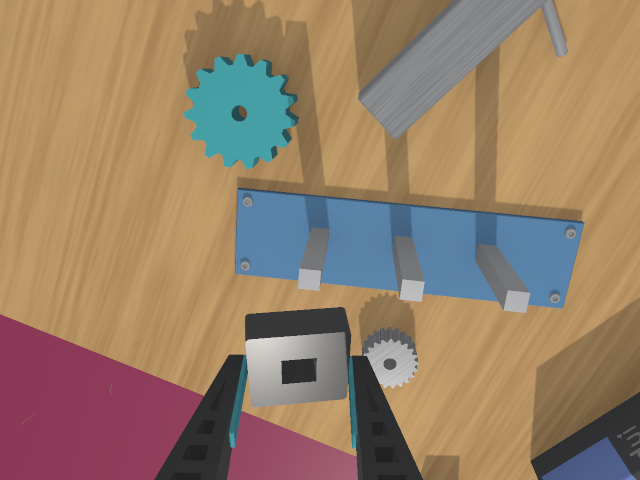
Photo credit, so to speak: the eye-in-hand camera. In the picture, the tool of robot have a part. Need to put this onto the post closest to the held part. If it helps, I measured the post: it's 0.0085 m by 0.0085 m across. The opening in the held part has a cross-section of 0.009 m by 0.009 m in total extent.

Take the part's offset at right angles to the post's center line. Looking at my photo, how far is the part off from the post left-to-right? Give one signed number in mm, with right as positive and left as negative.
+1 mm
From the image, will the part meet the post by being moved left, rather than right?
Yes
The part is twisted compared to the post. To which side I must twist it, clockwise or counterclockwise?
Clockwise
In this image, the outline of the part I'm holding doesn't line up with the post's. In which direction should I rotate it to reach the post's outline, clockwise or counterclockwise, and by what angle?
Clockwise, 4.1°.
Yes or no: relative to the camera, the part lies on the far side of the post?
No
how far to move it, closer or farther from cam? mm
farther, 8 mm
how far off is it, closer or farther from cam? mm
closer, 8 mm
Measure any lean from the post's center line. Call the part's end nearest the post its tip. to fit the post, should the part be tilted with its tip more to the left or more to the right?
right
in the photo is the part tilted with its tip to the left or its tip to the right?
left
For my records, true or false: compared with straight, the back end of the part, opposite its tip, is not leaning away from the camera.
False
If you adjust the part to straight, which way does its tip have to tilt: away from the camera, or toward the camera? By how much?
Away from the camera, 14.6 degrees
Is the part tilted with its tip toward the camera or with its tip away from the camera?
It's tilted 14.6° with its tip toward the camera.
